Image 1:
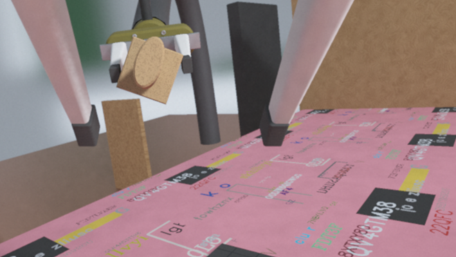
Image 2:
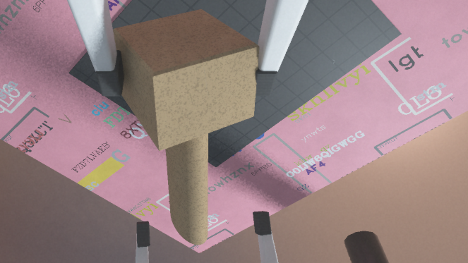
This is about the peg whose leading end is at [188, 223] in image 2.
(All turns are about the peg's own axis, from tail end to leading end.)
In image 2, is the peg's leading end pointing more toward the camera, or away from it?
away

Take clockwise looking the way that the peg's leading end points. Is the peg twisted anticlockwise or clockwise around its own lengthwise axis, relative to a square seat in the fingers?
anticlockwise

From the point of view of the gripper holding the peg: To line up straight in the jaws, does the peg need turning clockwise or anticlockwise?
clockwise

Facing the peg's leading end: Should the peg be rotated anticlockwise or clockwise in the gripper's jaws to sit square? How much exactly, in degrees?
anticlockwise, 27 deg
